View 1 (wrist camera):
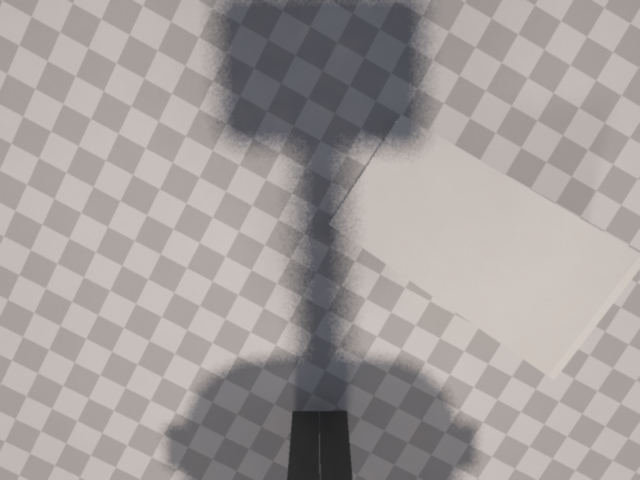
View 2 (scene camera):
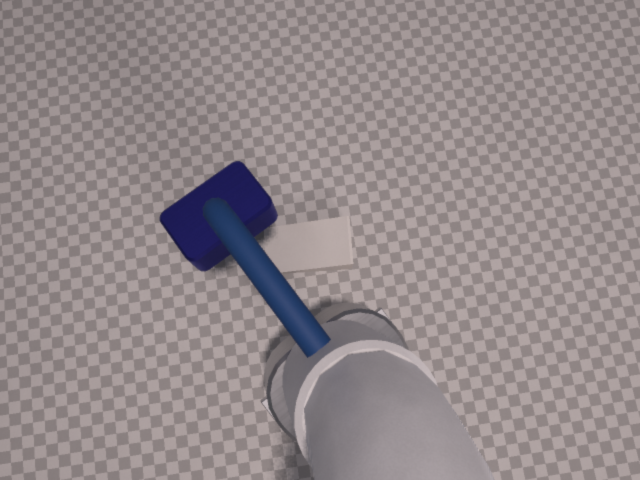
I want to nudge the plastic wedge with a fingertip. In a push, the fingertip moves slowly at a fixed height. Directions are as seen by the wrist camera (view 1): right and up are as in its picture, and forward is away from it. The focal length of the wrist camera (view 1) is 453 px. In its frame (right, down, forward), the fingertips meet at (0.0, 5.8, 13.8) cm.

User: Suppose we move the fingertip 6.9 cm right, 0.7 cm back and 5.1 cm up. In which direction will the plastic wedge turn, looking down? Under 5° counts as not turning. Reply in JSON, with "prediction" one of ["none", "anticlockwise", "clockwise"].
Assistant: {"prediction": "anticlockwise"}

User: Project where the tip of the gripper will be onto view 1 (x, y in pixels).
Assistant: (558, 265)

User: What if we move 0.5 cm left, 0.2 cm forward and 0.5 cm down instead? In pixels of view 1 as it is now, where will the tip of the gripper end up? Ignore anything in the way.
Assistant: (305, 446)
